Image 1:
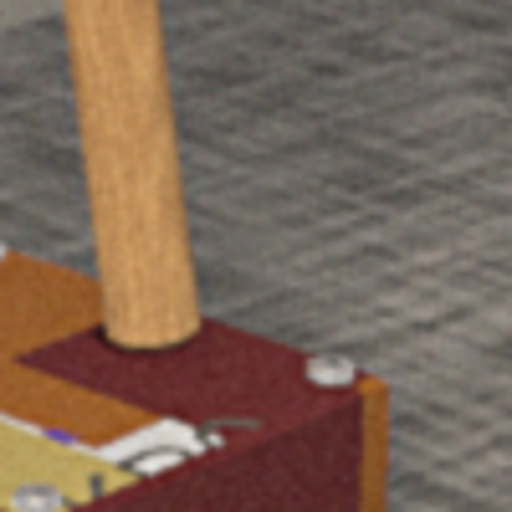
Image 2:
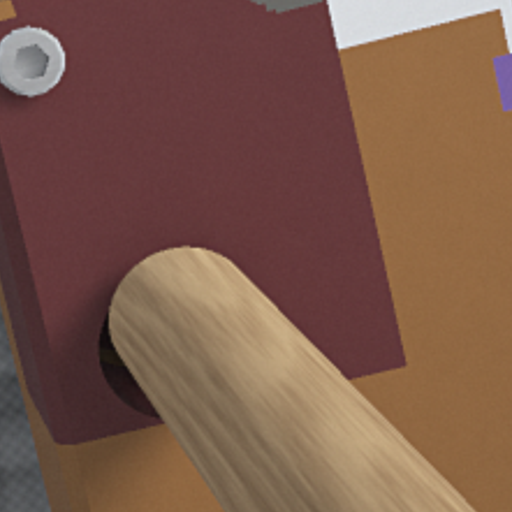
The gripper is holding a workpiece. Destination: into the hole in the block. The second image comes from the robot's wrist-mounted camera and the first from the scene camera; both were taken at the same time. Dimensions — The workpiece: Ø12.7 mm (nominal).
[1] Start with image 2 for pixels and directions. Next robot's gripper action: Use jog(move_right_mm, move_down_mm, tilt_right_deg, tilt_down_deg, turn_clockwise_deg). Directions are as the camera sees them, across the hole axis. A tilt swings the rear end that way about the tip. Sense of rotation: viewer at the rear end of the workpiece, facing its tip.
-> jog(0.0, 3.4, -4, -8, 0)
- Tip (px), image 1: (154, 335)
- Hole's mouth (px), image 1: (140, 333)
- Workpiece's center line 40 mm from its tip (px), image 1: (117, 52)
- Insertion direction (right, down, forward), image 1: [0.03, 0.94, 0.34]
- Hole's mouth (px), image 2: (174, 347)
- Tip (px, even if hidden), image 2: (177, 311)
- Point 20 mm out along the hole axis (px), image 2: (232, 408)
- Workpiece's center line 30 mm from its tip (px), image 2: (298, 459)
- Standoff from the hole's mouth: 1 mm
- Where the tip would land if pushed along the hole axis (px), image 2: (175, 309)
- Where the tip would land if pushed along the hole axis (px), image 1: (154, 341)

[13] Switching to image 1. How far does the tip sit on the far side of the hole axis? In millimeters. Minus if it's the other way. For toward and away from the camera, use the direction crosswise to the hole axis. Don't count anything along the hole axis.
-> -3

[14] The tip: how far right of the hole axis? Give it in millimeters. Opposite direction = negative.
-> 2

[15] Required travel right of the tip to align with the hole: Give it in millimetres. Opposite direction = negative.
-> -2
